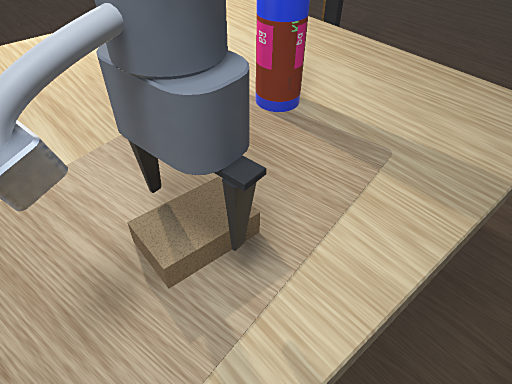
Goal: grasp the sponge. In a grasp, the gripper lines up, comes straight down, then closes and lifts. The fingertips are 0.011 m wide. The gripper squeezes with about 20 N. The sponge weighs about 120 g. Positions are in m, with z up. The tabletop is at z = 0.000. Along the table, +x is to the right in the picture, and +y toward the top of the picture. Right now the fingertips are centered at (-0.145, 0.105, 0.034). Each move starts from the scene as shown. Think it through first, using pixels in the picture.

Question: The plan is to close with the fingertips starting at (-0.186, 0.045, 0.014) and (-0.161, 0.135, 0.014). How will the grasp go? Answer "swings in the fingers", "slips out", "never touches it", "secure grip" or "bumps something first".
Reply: Open fingertips: (132, 294) and (182, 207)
Their height above the table: 0.014 m
Way in: a finger hits the sponge at (185, 199).
Answer: bumps something first

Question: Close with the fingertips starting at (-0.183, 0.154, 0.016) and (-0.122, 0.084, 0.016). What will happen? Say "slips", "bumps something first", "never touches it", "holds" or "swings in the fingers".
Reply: Open fingertips: (162, 191) and (222, 251)
Their height above the table: 0.016 m
Way in: clear.
The fingers overlap it by 0.010 m from their tips.
Width at the pads: 0.059 m
Once gripped, the pads press on it head-on.
Weight: about 120 g
Center of mass: (196, 227), 0.000 m horizontally from the middle of where it's gripped
The pads can hold that.
Answer: holds
